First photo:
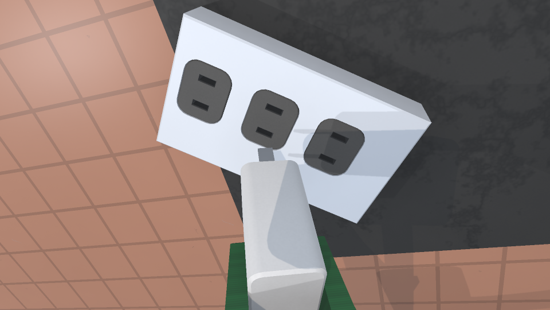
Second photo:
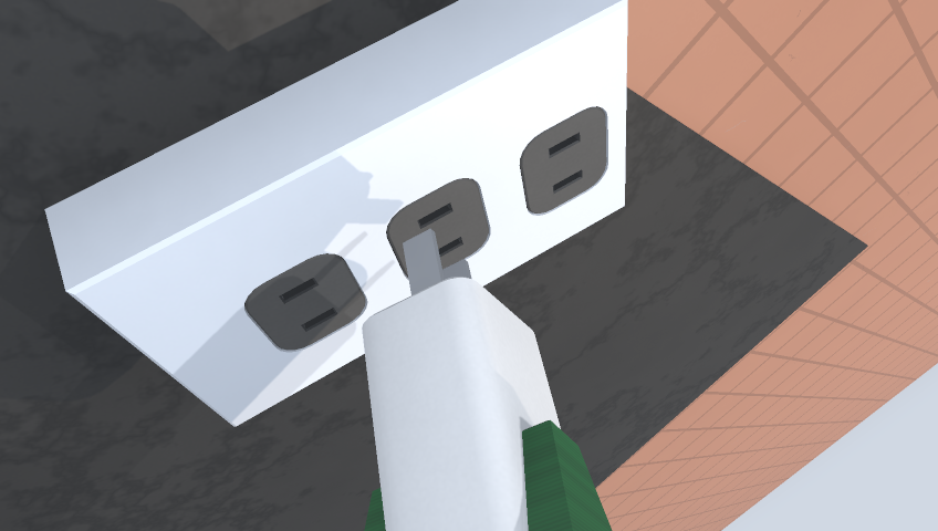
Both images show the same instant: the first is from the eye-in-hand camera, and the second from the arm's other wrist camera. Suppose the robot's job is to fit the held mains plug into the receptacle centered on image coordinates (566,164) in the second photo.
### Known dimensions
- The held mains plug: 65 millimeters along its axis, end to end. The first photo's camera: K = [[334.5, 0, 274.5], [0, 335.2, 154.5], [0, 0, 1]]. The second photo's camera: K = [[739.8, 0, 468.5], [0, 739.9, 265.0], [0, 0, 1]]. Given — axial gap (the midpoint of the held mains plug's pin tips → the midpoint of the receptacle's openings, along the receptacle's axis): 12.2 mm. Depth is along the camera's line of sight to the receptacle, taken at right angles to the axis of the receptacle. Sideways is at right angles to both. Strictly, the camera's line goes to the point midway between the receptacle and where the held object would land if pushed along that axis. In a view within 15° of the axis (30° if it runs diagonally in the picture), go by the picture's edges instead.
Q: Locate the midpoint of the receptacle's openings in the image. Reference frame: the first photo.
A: (203, 93)

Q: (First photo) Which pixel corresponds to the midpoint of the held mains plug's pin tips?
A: (264, 160)

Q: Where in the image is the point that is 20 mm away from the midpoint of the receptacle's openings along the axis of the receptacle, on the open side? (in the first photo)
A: (186, 111)

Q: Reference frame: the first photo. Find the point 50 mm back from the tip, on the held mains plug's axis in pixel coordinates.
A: (279, 256)

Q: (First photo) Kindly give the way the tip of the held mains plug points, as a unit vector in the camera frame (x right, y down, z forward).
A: [-0.12, -0.63, 0.77]

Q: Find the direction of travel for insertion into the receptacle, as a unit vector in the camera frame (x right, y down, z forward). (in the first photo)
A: [0.16, -0.51, 0.84]

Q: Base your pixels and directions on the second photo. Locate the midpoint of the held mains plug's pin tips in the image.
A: (435, 251)

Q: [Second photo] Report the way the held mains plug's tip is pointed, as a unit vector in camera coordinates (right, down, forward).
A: [-0.18, -0.80, 0.58]

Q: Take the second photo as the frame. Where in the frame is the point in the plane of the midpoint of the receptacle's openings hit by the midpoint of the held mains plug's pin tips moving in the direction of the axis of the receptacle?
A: (408, 210)

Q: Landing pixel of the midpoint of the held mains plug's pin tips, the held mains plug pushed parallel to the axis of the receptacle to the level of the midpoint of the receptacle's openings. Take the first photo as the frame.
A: (269, 146)

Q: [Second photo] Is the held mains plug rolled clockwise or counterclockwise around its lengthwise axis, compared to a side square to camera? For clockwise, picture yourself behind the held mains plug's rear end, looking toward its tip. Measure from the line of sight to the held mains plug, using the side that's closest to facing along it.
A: Counterclockwise

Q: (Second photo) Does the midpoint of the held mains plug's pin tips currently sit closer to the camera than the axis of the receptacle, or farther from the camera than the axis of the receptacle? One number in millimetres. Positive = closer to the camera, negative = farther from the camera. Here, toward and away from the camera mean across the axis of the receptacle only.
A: 22

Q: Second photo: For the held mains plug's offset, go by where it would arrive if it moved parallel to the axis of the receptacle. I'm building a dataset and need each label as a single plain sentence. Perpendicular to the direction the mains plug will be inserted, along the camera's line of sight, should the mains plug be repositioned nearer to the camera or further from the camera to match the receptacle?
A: It should be repositioned further from the camera.

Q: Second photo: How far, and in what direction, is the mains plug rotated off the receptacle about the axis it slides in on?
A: 19 degrees counterclockwise

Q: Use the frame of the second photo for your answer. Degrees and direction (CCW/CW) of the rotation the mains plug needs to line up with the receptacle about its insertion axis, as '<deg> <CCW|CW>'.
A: 19 CW

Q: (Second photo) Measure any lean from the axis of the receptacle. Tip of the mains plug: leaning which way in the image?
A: Right

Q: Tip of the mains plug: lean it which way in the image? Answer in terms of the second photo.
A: Left

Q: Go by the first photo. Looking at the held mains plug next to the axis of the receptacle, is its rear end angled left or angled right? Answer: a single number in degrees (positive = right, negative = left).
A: 18

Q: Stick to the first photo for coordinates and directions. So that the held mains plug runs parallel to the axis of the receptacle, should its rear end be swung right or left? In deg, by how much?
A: Left, 18 degrees
